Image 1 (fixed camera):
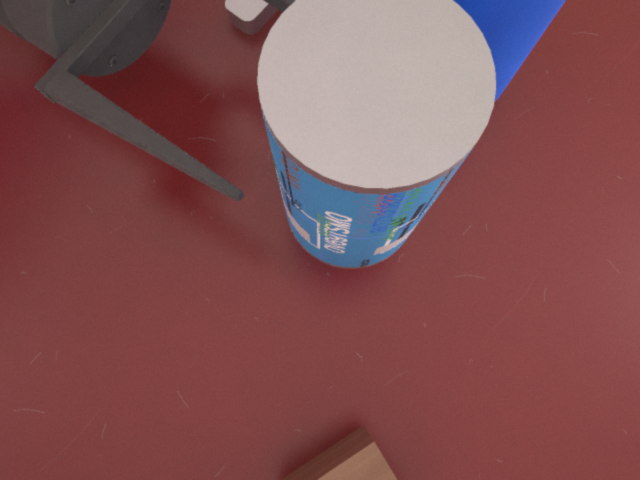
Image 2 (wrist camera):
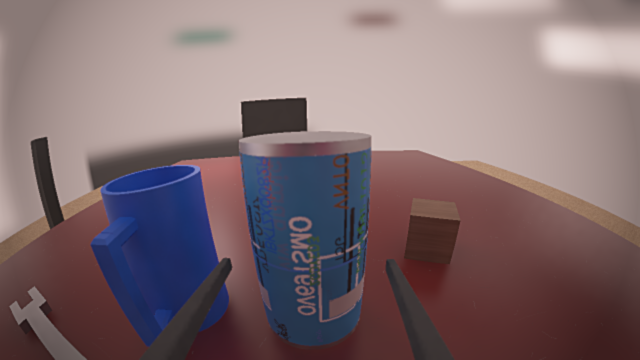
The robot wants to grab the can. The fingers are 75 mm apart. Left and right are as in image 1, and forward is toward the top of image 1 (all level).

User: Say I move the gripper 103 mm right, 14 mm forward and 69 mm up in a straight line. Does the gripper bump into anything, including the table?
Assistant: Yes.
